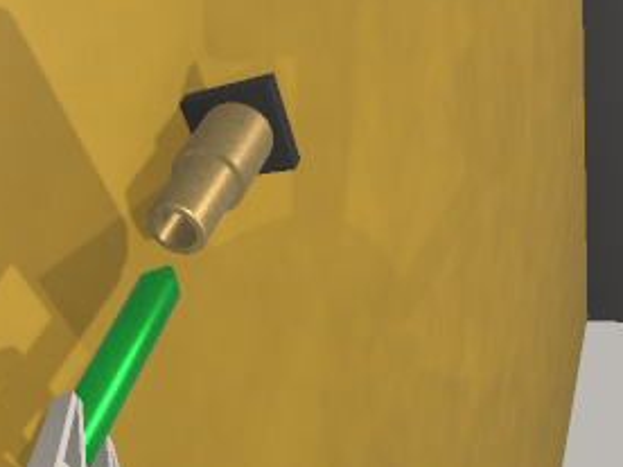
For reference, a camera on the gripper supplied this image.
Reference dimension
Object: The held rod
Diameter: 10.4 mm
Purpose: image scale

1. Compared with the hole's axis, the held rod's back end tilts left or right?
right
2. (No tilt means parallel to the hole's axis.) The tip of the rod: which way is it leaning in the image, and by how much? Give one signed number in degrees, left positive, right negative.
2°
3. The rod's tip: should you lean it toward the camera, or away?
toward
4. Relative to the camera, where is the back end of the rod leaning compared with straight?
Toward the camera
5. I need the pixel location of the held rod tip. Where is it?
(169, 269)
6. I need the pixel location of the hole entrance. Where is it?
(175, 230)
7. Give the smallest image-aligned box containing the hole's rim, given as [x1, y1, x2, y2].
[154, 212, 196, 248]
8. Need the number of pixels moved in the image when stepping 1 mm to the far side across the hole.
2.8
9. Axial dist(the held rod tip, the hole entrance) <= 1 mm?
no
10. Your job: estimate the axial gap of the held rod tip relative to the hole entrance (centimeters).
1.13
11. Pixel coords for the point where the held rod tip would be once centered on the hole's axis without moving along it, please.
(154, 262)
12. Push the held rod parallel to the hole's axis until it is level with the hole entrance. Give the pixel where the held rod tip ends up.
(189, 237)
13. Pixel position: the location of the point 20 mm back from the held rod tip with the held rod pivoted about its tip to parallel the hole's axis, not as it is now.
(129, 332)
